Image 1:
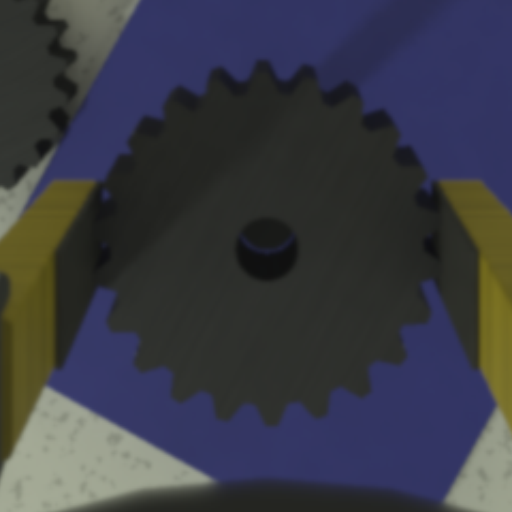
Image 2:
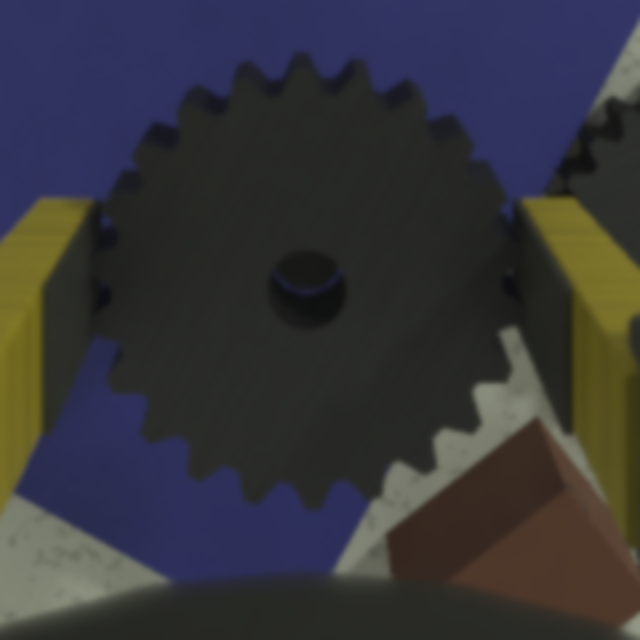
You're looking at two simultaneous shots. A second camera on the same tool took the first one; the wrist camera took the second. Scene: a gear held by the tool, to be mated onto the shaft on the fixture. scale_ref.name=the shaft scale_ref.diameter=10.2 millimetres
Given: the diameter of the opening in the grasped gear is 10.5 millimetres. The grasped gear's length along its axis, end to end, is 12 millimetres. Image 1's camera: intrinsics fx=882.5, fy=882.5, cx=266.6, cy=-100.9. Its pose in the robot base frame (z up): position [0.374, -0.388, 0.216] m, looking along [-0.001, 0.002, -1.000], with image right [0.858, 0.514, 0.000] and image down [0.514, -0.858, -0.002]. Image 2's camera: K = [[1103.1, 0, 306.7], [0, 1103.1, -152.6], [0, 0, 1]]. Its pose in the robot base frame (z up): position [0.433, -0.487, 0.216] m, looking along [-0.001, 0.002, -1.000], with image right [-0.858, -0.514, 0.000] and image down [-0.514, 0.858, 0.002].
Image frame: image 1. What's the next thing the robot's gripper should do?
It's lined up and straight, so guide it straight on.
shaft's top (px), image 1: (267, 222)
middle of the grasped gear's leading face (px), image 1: (267, 222)
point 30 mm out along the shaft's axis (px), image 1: (267, 298)
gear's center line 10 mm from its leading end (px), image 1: (267, 244)
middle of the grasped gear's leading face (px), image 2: (307, 256)
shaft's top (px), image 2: (307, 255)
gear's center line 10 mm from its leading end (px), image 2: (307, 283)
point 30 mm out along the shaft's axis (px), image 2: (307, 352)
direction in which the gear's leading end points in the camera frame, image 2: [0.00, 0.00, 1.00]
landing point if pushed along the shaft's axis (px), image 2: (307, 255)
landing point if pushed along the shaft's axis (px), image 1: (267, 222)
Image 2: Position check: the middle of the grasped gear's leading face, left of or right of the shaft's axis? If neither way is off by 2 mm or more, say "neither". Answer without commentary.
neither
